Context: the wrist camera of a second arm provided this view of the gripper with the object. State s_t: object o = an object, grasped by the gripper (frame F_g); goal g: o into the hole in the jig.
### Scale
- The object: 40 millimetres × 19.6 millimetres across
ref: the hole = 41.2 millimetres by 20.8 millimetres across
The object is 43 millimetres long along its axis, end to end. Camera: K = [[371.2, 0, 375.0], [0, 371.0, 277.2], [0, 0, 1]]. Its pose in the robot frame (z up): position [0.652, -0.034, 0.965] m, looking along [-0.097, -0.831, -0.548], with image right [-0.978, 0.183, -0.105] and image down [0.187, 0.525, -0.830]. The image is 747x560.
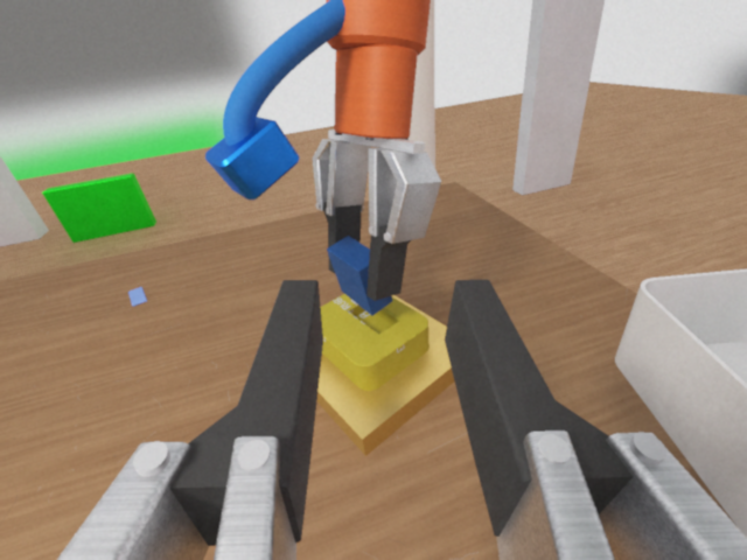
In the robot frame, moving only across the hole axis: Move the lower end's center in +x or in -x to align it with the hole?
-x
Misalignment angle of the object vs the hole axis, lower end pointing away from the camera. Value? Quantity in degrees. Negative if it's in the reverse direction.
+6
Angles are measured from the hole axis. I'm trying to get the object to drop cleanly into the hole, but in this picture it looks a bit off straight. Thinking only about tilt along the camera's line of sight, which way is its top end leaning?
Toward the camera
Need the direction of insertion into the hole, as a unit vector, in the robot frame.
[0.00, 0.00, -1.00]
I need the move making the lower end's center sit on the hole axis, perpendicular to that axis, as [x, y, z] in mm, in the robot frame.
[-3.7, -8.8, 0.0]
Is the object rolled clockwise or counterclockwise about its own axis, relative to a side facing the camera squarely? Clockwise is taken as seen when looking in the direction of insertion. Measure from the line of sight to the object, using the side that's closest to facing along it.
Counterclockwise
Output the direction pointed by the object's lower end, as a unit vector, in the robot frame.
[-0.12, -0.10, -0.99]
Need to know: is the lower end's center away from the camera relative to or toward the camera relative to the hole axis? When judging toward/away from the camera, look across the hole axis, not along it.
Toward
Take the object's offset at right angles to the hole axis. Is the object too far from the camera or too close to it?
Too close to the camera, by 9 mm.
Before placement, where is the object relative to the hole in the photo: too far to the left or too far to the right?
It's too far to the left.
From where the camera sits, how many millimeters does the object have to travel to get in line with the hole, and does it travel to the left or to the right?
3 mm, to the right
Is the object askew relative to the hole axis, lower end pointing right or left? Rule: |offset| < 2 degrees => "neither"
Right
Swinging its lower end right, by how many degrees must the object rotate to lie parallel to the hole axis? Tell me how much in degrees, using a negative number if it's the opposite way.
-6
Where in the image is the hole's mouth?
(372, 314)
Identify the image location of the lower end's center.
(366, 296)
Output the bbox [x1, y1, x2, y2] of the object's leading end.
[342, 279, 392, 316]
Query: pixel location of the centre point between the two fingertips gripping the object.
(362, 280)
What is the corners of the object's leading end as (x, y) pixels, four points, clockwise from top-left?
(342, 291), (361, 279), (392, 301), (372, 316)
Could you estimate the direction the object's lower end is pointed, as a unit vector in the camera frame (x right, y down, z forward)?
[0.20, 0.74, 0.64]
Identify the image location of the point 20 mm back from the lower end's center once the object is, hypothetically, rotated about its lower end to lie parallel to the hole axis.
(363, 274)
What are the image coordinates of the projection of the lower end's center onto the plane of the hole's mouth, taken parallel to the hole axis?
(370, 321)
